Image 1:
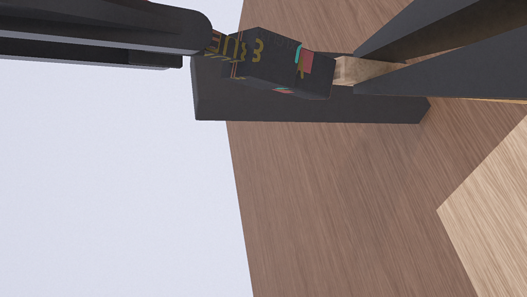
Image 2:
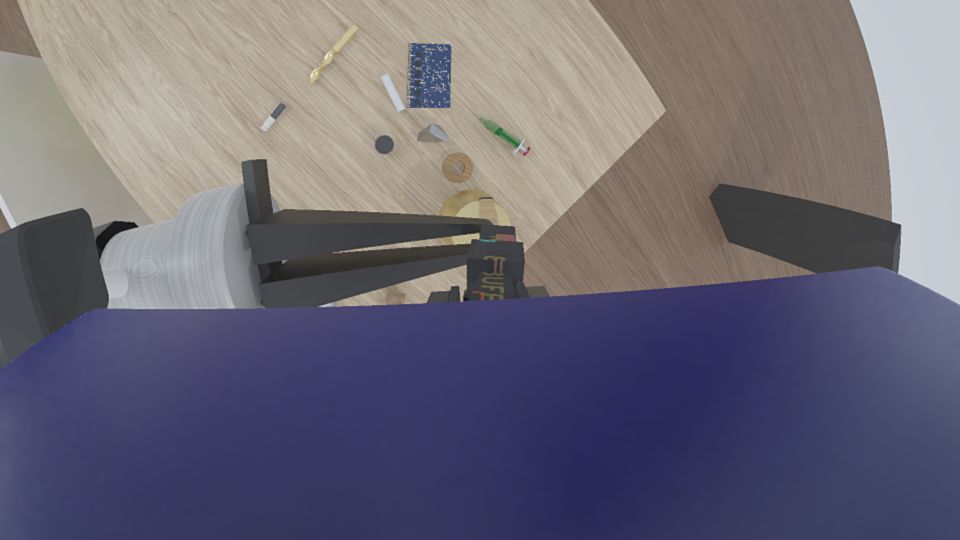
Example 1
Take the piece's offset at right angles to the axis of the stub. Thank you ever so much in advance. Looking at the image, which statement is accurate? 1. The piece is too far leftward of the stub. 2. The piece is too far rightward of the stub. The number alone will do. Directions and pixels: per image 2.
2
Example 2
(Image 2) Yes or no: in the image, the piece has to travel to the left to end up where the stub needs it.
Yes
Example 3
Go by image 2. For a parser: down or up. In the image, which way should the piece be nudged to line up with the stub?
down
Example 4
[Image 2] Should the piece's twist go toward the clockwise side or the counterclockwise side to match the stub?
counterclockwise
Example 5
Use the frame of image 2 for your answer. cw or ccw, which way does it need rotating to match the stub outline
ccw
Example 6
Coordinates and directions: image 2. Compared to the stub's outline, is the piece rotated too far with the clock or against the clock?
with
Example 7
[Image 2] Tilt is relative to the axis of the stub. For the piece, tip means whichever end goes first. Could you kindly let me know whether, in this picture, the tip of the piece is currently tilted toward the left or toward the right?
The tip is tilted toward the right.
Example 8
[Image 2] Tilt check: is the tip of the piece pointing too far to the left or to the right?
right
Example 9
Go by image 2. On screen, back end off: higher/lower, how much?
Lower, 9°
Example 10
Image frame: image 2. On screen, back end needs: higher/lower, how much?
Higher, 9°
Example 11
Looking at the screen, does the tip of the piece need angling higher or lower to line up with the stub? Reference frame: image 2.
Lower
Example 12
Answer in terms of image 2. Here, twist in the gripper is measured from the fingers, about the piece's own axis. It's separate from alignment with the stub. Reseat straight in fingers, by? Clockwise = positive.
-5°
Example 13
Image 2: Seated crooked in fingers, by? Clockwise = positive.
+5°
